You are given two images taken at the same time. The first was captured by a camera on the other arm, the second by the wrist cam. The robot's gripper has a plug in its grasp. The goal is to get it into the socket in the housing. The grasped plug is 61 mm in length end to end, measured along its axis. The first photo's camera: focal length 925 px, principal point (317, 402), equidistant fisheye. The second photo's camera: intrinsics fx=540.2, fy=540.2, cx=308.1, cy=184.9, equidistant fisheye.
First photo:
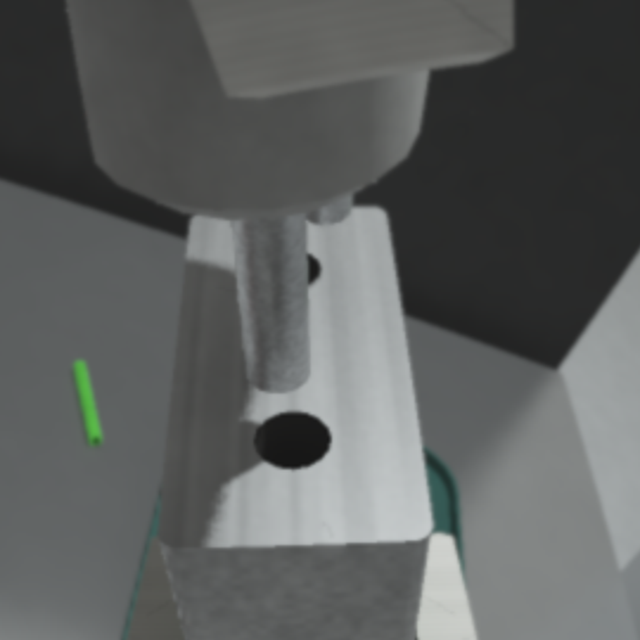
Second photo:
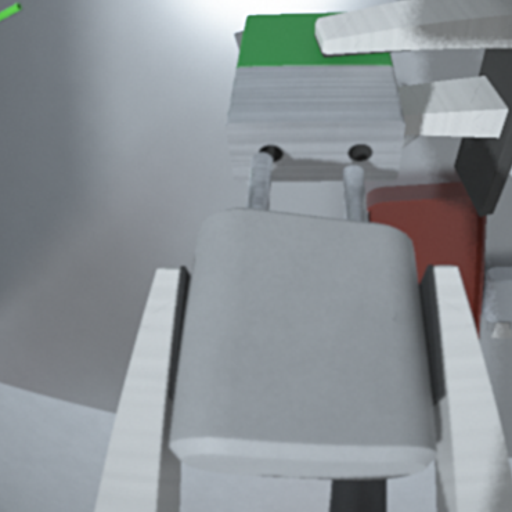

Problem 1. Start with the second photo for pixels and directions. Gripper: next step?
Turn the plug 12 degrees counterclockwise, as seen from its back end. Shift the plug 1.6 mm right and 1.1 mm to the far side. Then push it straight in.
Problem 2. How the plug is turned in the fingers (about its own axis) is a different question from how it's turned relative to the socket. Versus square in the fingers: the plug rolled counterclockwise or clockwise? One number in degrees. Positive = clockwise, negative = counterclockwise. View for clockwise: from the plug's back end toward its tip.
12
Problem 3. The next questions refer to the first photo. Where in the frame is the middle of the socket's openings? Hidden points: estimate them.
(290, 346)
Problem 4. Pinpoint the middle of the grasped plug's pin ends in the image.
(304, 286)
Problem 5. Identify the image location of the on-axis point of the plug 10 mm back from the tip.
(300, 173)
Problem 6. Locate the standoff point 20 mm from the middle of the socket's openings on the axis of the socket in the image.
(281, 114)
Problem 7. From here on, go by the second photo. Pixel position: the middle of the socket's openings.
(315, 153)
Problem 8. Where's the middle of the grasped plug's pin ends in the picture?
(307, 164)
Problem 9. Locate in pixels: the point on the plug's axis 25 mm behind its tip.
(307, 267)
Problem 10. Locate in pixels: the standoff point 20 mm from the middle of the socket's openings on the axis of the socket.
(316, 227)
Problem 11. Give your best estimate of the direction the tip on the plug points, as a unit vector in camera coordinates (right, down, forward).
[0.00, -0.74, 0.67]
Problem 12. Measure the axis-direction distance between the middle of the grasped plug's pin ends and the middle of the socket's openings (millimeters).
4.5 mm
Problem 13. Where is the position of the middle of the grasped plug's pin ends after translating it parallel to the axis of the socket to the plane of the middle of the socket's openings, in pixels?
(308, 149)
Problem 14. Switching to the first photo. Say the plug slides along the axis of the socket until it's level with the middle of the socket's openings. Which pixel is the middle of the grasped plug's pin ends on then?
(305, 331)
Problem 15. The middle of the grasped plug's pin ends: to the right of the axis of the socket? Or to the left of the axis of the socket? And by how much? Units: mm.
right, 1.2 mm
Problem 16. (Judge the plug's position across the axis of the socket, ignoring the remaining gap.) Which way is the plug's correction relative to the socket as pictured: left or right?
Left
